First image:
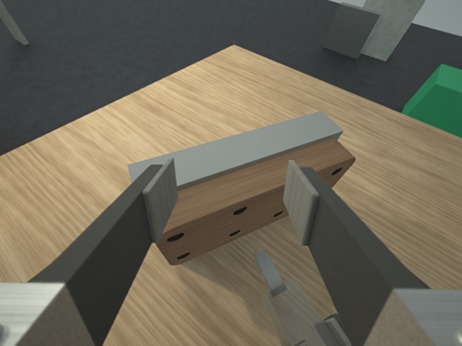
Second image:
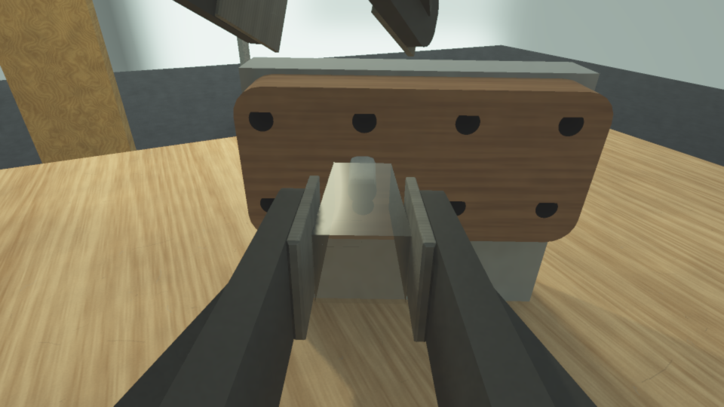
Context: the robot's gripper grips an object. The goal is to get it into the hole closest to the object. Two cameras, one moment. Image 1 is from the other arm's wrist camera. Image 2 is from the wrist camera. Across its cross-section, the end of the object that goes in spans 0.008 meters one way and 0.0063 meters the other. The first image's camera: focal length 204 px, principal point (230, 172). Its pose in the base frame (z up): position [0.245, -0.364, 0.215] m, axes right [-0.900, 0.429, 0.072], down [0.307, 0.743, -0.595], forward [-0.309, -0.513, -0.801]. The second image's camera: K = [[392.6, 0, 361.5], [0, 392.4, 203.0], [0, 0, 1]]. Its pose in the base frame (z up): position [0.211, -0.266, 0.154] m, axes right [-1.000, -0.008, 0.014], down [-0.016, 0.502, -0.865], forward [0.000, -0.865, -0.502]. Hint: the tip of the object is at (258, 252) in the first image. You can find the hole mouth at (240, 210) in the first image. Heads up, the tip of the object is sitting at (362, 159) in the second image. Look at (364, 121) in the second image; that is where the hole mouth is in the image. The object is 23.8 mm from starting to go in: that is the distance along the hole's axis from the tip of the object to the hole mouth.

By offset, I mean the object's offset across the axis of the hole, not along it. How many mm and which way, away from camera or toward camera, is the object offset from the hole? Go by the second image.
5 mm away from the camera.

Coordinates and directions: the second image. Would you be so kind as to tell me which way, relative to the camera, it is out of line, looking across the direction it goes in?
Away from the camera

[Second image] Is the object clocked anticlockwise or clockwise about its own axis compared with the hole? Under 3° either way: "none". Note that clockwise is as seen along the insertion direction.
none

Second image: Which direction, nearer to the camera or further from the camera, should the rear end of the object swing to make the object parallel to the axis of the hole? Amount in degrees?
Nearer, 0.2°

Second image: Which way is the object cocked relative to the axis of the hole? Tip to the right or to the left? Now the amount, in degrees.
Left, 0.1°
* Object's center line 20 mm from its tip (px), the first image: (278, 290)
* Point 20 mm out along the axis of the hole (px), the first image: (257, 242)
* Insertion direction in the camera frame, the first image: [-0.43, -0.74, 0.51]
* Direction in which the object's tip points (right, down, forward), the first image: [-0.43, -0.74, 0.51]
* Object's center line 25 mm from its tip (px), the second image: (362, 198)
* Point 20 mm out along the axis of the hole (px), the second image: (364, 141)
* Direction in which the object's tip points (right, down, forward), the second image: [0.01, -0.51, 0.86]
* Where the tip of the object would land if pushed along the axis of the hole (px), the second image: (362, 134)
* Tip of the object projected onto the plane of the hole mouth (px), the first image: (238, 214)

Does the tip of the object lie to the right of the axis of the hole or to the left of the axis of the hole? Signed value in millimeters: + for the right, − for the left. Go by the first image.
-2

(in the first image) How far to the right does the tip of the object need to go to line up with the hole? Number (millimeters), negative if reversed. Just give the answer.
+2
